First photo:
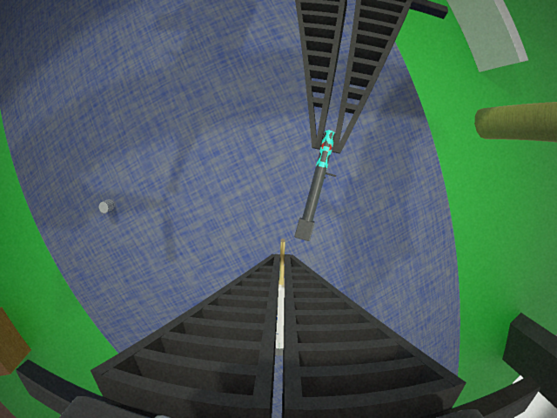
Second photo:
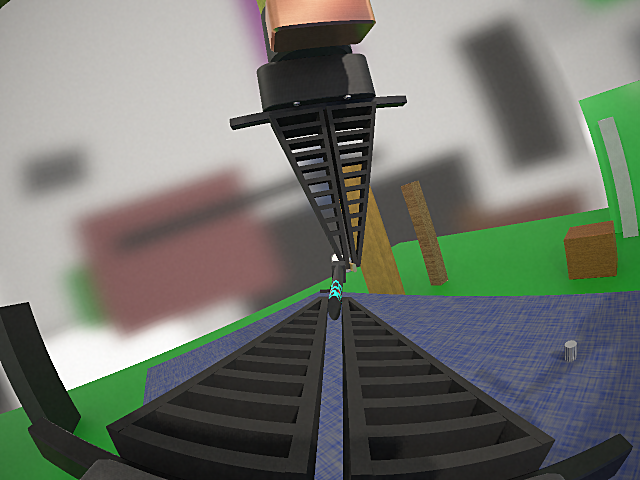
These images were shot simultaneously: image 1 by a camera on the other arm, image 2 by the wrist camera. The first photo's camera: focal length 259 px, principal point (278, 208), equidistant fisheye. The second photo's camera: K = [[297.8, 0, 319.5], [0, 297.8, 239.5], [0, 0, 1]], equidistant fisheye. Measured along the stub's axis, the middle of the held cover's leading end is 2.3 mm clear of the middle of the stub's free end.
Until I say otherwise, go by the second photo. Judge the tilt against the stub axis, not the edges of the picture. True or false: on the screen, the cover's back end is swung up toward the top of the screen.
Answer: False
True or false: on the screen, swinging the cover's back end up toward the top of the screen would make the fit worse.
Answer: False
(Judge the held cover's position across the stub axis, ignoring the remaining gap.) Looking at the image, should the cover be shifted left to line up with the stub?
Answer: No
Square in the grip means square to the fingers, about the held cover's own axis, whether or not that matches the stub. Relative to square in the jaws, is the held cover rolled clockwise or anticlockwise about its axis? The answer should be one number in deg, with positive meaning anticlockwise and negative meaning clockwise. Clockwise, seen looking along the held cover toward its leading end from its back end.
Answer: +3.4
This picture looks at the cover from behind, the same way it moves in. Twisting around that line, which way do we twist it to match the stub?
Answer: Counterclockwise.
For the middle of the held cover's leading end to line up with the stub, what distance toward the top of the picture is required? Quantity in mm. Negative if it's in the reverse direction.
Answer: +0.5
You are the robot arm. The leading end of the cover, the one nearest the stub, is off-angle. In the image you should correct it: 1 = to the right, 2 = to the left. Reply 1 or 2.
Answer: 2
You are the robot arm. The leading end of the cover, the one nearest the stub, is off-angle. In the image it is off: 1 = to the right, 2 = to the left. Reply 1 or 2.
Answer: 1
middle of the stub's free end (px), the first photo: (282, 240)
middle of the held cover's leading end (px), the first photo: (302, 237)
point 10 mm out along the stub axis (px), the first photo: (283, 222)
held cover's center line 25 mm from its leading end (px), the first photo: (315, 191)
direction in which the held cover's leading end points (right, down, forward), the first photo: [-0.26, 0.96, 0.07]
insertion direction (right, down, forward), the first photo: [-0.02, 0.97, 0.24]
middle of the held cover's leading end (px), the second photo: (339, 269)
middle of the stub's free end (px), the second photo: (354, 268)
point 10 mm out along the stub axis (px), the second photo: (358, 269)
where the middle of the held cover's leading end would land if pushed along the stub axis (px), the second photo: (338, 269)
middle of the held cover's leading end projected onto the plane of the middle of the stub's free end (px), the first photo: (302, 242)
